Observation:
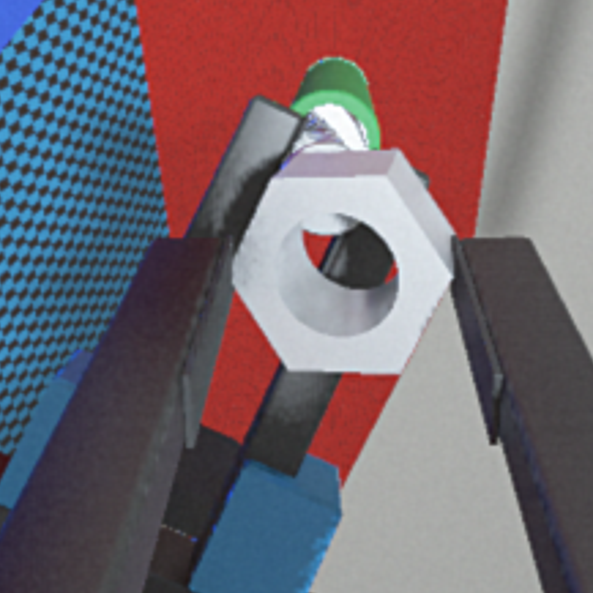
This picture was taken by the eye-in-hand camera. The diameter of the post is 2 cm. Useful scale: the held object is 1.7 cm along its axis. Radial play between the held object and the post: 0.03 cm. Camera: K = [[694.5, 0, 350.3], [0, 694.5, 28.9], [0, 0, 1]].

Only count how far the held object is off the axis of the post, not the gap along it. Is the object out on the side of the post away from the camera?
Yes
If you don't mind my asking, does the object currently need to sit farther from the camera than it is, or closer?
closer
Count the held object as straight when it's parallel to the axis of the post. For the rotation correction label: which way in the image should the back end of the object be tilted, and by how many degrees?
Right, 11.6°
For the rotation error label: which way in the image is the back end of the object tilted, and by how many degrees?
Left, 11.6°
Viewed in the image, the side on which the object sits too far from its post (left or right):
Right
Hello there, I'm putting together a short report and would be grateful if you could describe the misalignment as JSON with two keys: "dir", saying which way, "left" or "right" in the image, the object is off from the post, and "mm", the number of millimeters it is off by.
{"dir": "right", "mm": 5.9}
